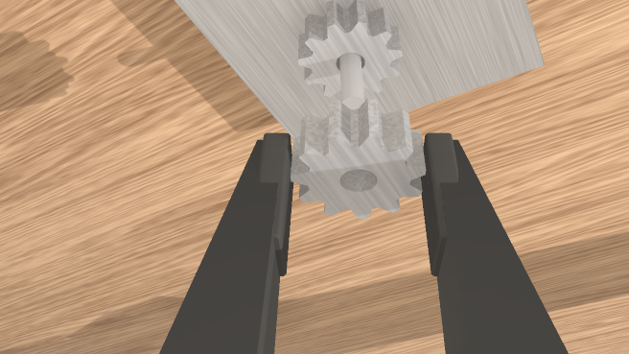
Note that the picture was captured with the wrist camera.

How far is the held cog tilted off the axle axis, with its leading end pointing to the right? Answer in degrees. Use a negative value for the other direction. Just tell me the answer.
2
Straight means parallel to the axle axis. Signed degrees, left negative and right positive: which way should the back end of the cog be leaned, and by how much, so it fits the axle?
+2°
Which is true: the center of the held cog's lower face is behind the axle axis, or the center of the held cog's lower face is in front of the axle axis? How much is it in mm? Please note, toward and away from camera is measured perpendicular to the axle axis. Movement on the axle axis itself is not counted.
in front, 6.7 mm
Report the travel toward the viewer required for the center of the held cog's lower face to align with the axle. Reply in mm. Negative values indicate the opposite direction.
-6.7
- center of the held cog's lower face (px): (357, 142)
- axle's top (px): (353, 104)
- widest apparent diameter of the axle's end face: 23 px
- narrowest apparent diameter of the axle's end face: 16 px
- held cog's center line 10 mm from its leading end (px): (358, 173)
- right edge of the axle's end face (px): (364, 103)
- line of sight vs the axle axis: 47°
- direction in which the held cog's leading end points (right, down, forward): [0.00, -0.69, 0.73]
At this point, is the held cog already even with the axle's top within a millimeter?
no
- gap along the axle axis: 20.0 mm
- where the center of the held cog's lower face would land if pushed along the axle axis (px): (354, 88)
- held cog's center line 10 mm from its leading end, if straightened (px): (359, 174)
